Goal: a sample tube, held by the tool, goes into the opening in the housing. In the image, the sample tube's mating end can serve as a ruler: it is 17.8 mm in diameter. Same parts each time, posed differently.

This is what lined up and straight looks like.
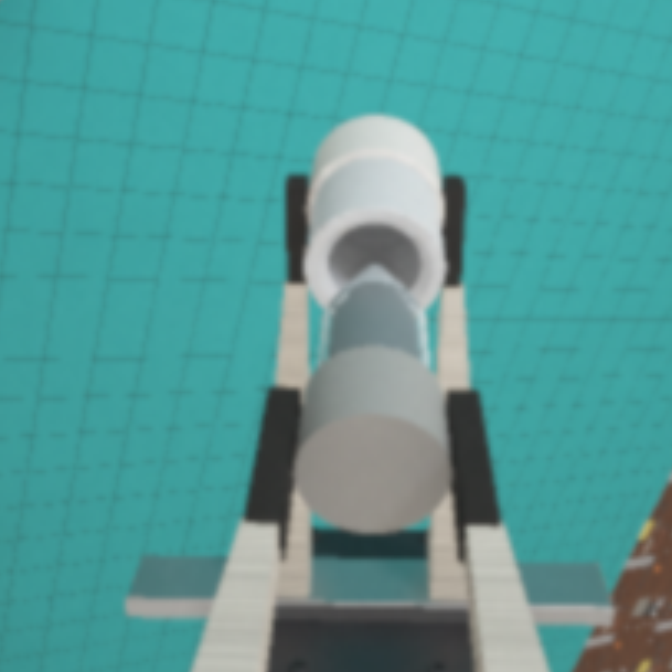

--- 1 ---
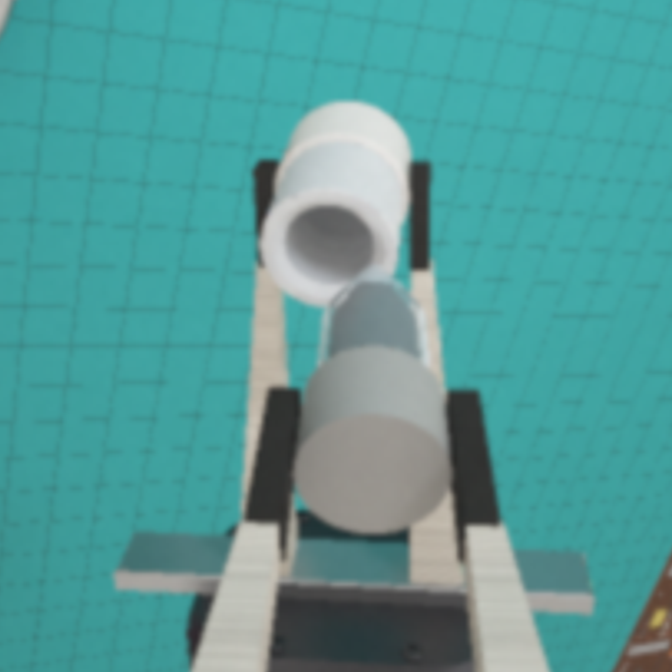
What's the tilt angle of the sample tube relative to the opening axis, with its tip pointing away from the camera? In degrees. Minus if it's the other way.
+1
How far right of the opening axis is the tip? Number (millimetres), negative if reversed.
+9.6
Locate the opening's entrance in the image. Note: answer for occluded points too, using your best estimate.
(328, 250)

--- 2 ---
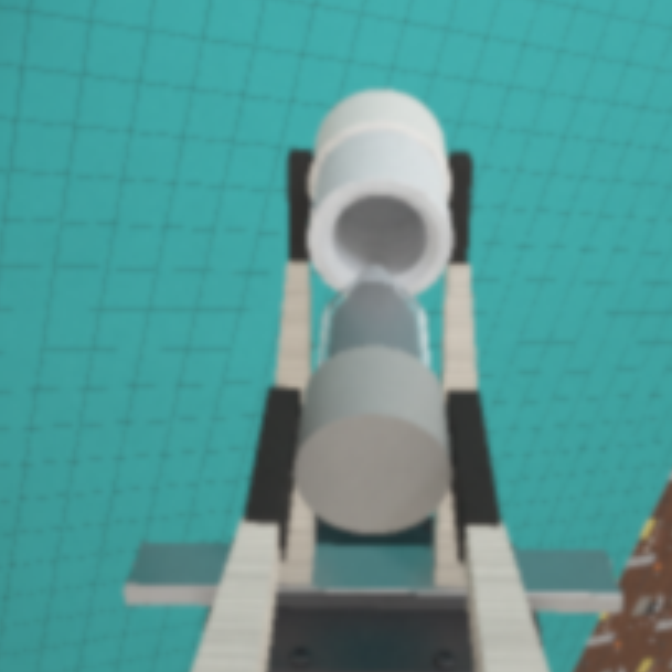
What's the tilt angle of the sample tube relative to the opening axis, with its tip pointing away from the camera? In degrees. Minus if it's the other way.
0
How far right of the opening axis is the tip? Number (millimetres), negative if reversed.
-0.9
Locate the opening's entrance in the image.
(379, 243)

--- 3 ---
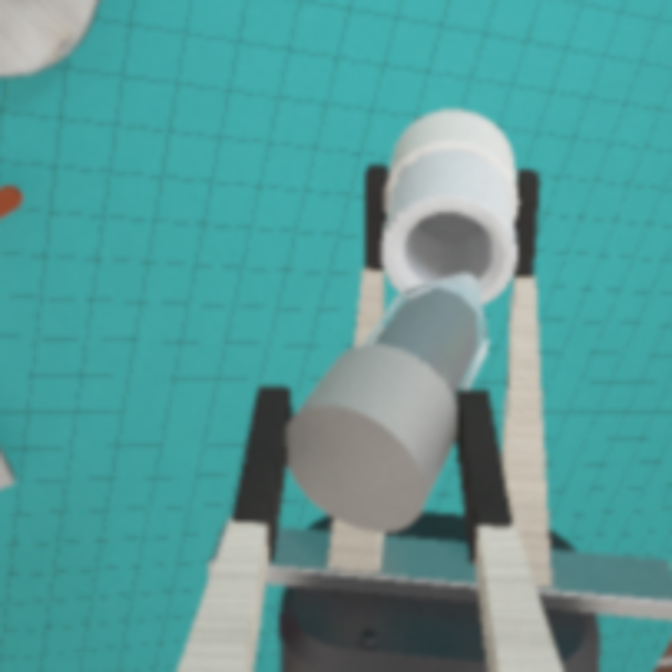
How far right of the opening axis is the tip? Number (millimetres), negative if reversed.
+3.6
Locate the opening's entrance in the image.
(448, 256)

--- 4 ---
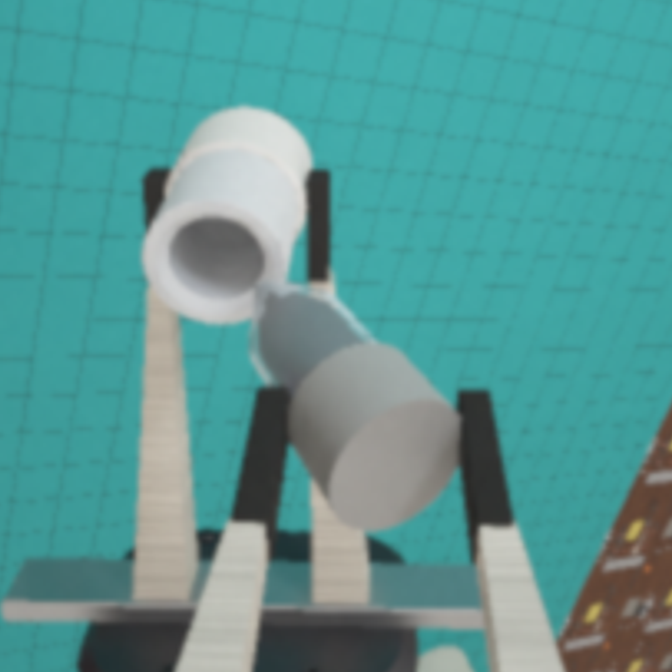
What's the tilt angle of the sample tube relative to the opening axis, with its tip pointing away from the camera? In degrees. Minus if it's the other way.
+10
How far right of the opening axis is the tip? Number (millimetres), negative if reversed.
+10.3
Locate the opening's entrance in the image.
(214, 264)

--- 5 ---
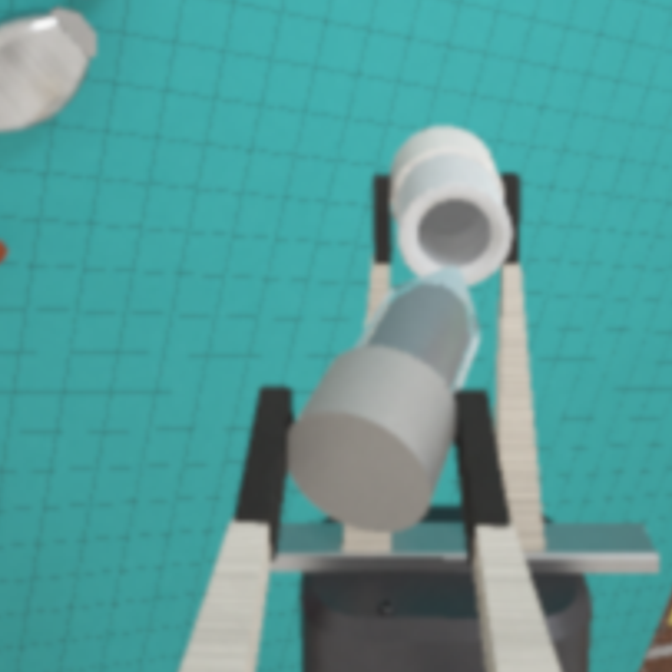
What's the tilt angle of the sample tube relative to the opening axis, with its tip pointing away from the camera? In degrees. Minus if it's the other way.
-3
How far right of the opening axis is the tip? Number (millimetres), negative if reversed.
-2.1
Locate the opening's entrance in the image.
(455, 237)

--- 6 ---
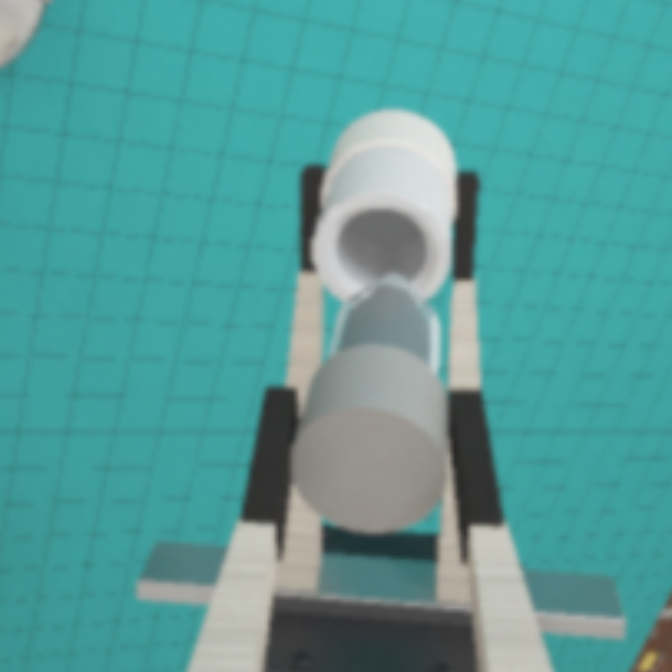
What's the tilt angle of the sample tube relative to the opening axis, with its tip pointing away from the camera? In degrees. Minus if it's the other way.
+1
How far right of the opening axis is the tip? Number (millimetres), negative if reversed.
+3.2
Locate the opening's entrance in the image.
(380, 254)

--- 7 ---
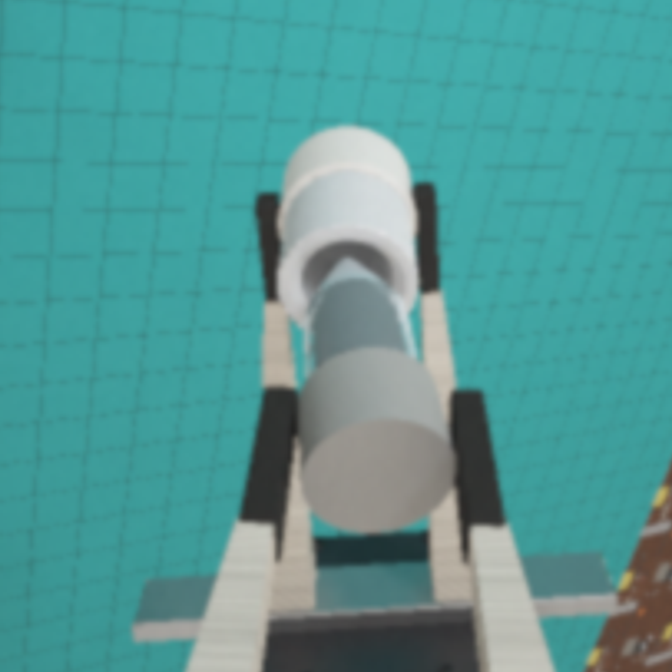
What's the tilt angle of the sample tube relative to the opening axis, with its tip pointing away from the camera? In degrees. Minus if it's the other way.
-2
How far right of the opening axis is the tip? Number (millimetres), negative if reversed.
-0.1
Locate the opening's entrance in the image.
(347, 286)
